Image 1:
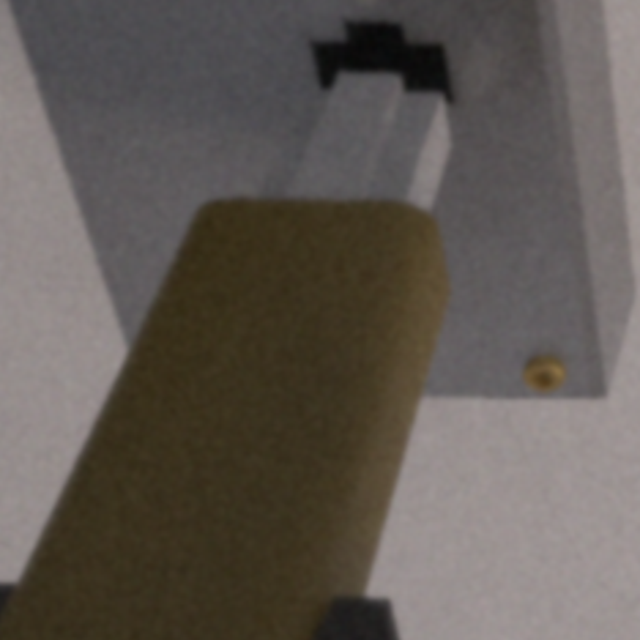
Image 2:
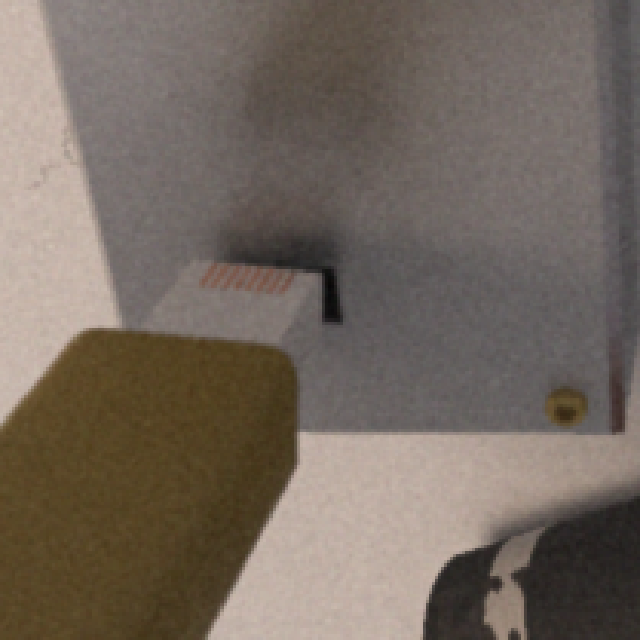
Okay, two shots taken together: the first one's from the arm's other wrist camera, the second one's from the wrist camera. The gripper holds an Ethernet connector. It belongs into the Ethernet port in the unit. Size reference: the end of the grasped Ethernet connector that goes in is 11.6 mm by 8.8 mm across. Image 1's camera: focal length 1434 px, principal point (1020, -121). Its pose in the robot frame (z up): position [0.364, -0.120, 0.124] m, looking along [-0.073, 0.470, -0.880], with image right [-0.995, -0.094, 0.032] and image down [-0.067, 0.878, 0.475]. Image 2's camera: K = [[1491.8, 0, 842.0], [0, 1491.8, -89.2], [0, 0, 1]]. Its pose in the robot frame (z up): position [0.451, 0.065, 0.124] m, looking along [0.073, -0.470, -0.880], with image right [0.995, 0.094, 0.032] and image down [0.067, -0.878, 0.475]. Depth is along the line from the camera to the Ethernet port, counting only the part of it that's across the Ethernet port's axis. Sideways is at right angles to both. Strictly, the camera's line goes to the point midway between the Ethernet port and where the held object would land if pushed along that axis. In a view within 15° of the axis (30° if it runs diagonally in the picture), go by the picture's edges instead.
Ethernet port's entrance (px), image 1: (383, 72)
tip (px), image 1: (379, 115)
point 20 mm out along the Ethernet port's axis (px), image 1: (291, 223)
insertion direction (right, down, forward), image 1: [-0.03, -0.47, 0.88]
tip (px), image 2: (258, 296)
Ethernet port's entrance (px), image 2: (275, 295)
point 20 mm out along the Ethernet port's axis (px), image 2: (201, 466)
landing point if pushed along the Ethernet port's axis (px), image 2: (268, 274)
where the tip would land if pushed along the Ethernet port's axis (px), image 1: (391, 95)
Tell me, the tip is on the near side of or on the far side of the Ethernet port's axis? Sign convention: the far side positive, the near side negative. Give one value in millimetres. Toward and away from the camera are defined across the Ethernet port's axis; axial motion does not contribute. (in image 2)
-2.3
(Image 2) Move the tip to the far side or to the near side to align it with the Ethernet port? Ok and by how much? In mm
far side, 2.3 mm
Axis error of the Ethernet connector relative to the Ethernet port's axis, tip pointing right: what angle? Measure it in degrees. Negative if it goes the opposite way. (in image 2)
6
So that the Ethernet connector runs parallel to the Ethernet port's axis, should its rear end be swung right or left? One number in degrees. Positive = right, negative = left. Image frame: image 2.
6
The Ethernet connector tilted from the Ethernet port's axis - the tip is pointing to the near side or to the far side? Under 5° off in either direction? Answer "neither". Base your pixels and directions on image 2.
far side
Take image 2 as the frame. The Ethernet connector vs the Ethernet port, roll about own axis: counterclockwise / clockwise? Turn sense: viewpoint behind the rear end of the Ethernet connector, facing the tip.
clockwise
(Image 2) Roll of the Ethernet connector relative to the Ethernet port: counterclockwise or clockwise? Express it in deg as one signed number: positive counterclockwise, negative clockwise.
-4
